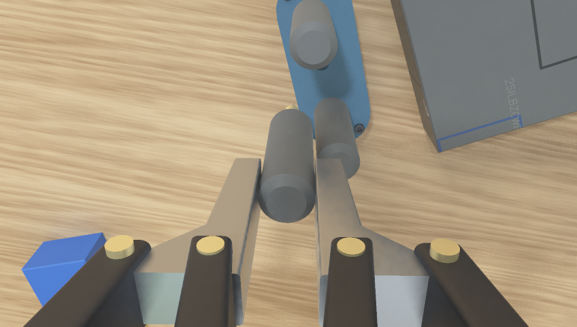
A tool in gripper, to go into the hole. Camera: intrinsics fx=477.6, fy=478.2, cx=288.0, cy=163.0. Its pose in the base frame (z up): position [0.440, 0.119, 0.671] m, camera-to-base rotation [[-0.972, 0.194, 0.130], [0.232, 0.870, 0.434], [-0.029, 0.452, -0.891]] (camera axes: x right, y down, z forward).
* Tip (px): [292, 104]
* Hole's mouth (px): [321, 62]
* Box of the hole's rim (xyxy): [312, 53, 329, 70]
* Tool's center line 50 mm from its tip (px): [288, 174]
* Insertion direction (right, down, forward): [0.03, -0.45, 0.89]
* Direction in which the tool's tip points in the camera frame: [0.03, -0.45, 0.89]
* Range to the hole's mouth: 18.0 cm
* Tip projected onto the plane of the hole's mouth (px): [293, 85]
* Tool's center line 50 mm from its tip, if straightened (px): [288, 175]
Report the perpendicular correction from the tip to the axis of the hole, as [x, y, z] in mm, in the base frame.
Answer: [-11.8, -6.2, 0.0]
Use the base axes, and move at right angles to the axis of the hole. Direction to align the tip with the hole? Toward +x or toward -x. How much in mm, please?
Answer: -x, 12 mm
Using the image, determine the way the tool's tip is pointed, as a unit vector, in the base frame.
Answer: [0.00, 0.00, -1.00]
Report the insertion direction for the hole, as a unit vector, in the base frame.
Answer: [0.00, 0.00, -1.00]
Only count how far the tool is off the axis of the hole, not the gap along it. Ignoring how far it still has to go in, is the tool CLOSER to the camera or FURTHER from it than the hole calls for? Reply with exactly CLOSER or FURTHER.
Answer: FURTHER
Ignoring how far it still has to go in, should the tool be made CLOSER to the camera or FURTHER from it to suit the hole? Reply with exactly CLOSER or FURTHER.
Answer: CLOSER
